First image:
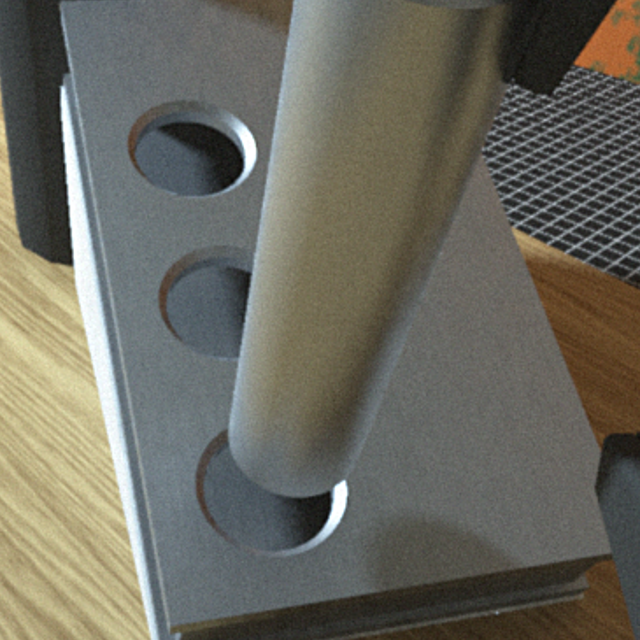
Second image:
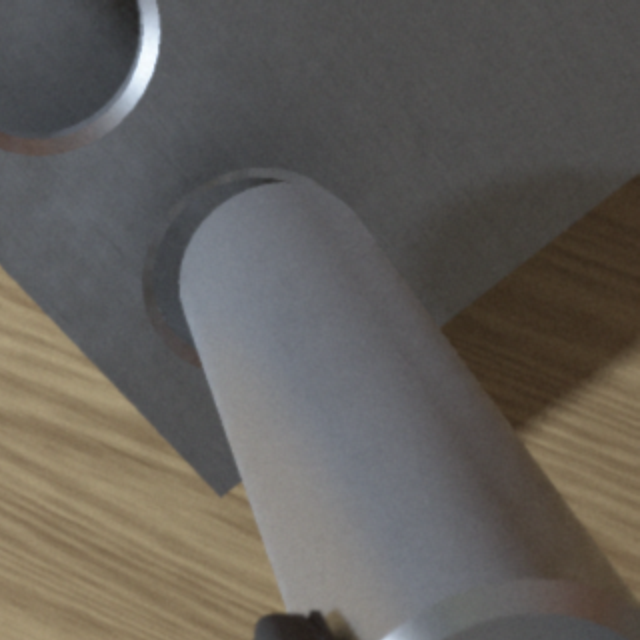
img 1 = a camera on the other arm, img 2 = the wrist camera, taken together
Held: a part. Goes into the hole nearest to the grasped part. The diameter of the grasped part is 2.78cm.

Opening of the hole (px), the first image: [271, 485]
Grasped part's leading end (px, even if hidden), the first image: [293, 441]
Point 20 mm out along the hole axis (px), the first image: [285, 444]
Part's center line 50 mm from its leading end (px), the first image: [332, 300]
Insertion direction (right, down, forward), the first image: [-0.13, 0.47, 0.87]
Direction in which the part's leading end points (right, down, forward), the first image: [-0.10, 0.49, 0.87]
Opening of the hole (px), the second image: [249, 274]
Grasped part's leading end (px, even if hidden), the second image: [273, 272]
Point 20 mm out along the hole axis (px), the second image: [276, 317]
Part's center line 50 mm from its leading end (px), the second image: [341, 403]
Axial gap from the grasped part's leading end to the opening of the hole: 13.7 mm
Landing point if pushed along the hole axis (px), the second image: [255, 244]
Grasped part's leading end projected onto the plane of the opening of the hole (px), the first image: [283, 469]
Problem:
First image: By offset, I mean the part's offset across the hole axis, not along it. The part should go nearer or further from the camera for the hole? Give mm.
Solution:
Nearer, 4.7 mm.
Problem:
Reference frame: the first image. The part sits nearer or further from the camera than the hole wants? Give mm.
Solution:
Further, 4.7 mm.
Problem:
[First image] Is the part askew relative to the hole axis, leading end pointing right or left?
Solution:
Right
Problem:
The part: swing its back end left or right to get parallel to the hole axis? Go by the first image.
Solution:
Right
